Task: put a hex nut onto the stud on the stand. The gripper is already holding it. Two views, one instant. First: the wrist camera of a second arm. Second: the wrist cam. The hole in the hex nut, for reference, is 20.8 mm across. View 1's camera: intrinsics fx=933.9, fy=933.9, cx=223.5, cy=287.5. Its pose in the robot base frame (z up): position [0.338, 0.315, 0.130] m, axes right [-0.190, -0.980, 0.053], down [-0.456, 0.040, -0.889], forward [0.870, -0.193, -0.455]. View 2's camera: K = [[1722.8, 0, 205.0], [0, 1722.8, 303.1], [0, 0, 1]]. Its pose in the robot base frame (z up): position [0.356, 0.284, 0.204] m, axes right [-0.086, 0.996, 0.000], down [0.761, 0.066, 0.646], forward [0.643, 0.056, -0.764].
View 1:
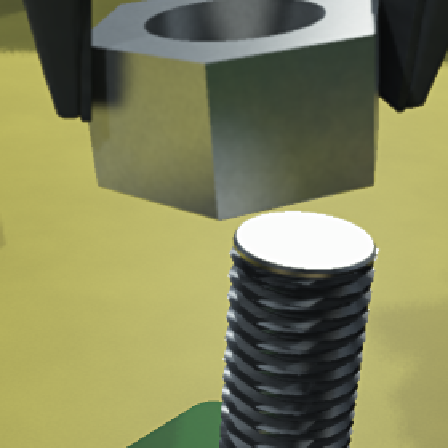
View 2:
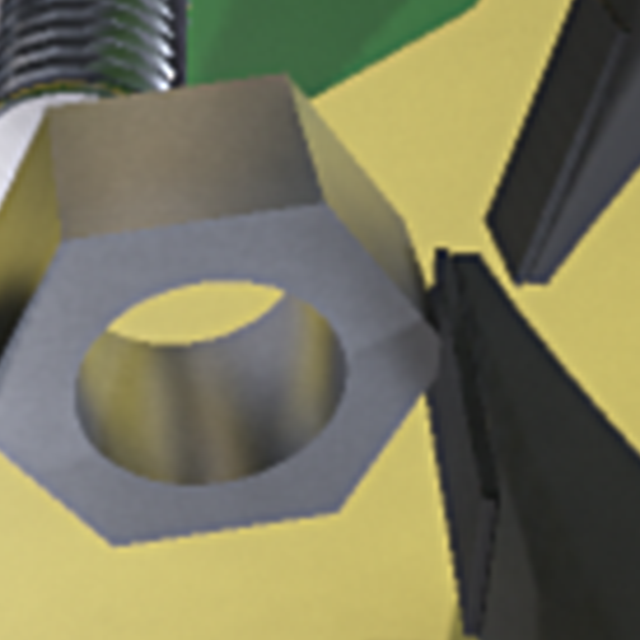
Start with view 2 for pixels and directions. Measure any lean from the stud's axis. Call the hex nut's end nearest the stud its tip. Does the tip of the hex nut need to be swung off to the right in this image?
Yes.
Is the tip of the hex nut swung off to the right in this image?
No.
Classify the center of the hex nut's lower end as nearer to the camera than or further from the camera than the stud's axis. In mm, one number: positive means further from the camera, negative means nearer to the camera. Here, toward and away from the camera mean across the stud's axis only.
-2.6
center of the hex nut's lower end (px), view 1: (244, 157)
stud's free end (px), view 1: (304, 238)
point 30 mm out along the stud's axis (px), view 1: (328, 7)
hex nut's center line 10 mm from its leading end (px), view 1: (238, 77)
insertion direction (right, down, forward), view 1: [-0.05, 0.89, 0.45]
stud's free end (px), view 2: (74, 179)
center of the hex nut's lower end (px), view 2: (183, 249)
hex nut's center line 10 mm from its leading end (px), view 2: (199, 328)
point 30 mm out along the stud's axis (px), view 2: (51, 413)
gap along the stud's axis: 12.4 mm
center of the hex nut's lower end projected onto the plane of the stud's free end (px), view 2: (185, 162)
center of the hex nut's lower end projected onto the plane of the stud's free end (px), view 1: (238, 249)
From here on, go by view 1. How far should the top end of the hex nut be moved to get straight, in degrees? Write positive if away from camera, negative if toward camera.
+3°
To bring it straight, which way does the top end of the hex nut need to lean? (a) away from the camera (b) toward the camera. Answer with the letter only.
a
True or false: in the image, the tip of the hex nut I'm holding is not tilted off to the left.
True
